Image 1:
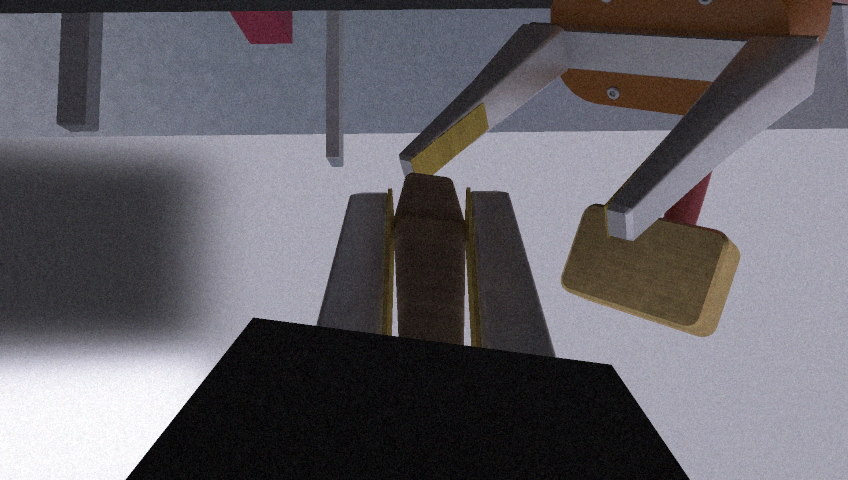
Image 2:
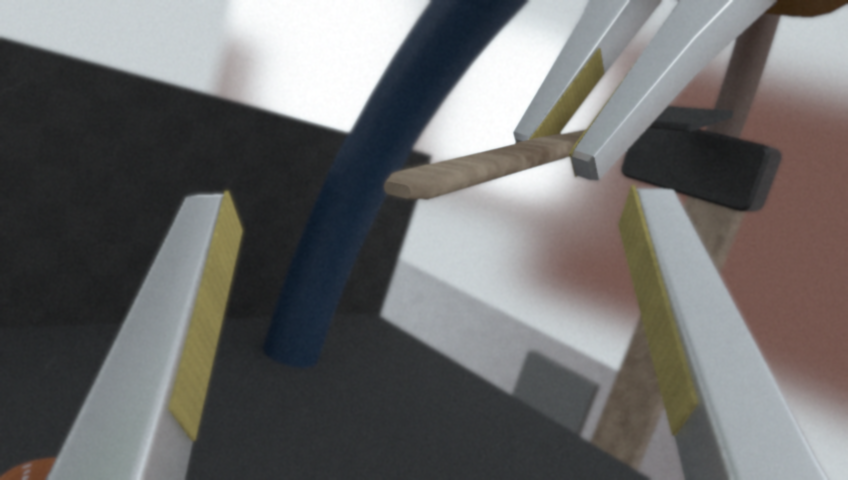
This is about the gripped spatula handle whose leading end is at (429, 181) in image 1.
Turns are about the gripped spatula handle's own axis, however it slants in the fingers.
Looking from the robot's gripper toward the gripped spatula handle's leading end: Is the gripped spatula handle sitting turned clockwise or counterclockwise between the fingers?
Clockwise

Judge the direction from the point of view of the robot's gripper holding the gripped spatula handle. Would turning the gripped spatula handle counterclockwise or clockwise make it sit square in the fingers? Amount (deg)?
9° counterclockwise
